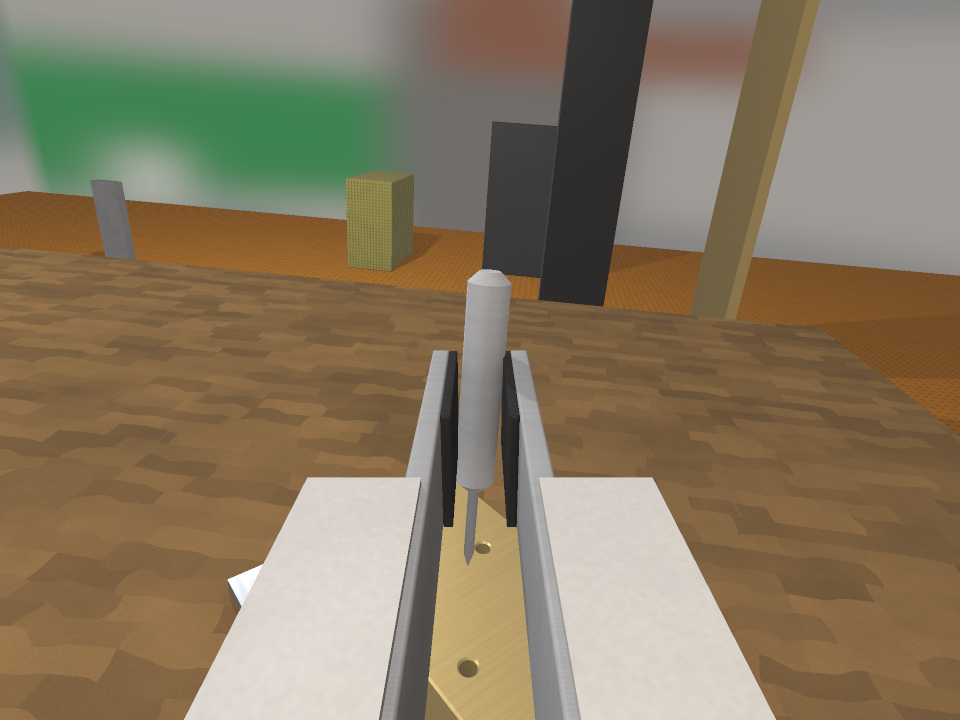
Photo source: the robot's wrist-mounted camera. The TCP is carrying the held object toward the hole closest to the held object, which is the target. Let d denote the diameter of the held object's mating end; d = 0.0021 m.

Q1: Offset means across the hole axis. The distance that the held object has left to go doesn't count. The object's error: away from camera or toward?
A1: Away from the camera.

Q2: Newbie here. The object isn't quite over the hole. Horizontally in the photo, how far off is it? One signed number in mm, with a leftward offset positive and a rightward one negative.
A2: +2.0 mm

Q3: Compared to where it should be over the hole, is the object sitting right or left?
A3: left

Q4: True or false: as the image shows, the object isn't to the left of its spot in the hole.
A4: False

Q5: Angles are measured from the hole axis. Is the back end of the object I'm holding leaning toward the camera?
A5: No.

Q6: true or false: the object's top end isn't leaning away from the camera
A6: false
